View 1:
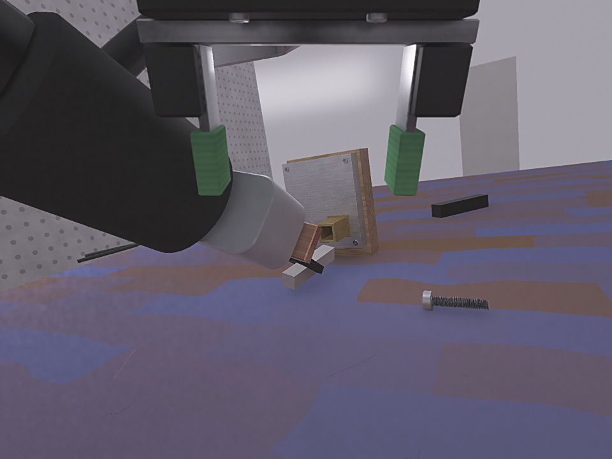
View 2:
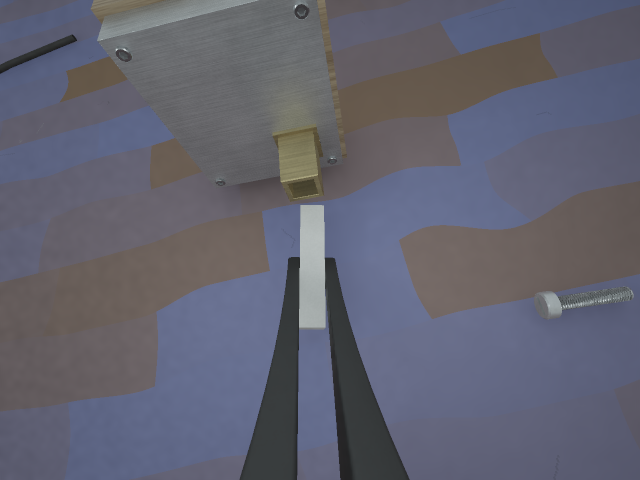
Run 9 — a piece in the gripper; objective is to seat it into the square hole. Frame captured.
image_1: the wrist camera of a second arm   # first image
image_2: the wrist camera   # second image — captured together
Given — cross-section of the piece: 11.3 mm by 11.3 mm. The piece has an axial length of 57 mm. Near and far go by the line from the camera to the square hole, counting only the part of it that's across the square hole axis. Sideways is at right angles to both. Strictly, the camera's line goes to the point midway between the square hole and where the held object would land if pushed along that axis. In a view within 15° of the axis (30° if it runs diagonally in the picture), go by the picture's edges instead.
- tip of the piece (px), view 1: (328, 251)
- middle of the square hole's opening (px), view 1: (326, 233)
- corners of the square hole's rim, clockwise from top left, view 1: (319, 226), (331, 226), (333, 239), (321, 239)
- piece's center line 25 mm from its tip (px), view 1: (312, 263)
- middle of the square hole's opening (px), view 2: (303, 189)
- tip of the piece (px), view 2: (311, 210)
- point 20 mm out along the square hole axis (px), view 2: (307, 227)
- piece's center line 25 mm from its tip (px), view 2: (311, 258)
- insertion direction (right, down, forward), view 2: [-0.10, -0.90, 0.43]
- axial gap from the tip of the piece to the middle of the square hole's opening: 1.3 mm
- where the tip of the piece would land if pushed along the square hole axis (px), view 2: (311, 207)
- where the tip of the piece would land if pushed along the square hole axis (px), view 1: (329, 251)
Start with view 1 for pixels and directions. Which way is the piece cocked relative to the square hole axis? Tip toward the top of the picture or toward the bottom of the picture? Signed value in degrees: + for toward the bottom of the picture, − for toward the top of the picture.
-2
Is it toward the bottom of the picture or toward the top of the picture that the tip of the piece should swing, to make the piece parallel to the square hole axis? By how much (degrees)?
2° down
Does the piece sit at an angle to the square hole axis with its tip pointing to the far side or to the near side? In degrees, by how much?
8° to the near side
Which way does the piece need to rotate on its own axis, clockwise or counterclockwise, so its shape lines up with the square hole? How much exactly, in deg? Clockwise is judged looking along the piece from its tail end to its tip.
13° counterclockwise
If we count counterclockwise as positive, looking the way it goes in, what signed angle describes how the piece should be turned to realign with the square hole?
13°
